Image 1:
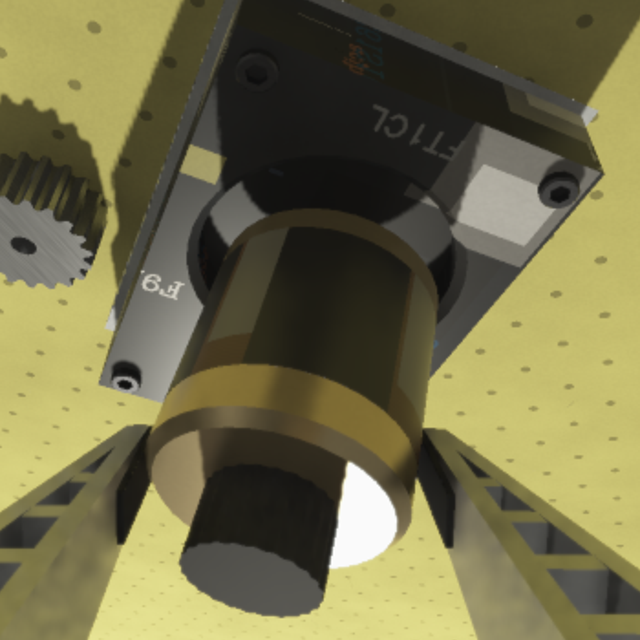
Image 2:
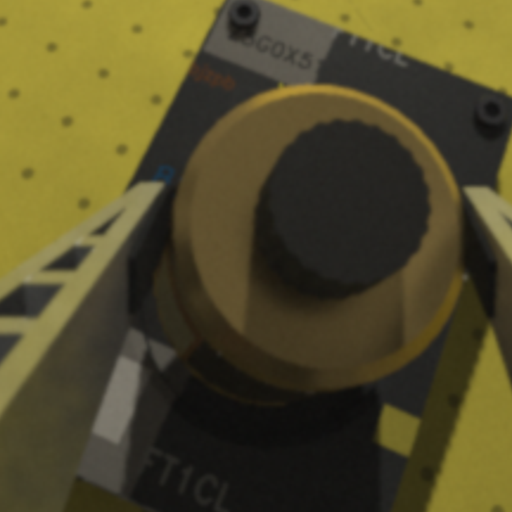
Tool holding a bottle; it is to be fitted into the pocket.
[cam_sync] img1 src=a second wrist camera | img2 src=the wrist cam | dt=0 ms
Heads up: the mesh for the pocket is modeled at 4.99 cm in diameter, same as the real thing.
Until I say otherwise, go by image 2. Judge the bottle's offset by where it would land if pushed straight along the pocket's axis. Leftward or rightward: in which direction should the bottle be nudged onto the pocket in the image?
Rightward

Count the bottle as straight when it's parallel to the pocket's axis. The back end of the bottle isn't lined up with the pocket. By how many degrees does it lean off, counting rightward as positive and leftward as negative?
+9°

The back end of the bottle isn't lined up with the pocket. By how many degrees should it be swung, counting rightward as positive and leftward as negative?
-9°

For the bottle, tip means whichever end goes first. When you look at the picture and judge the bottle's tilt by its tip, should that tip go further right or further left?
The tip should go further right.
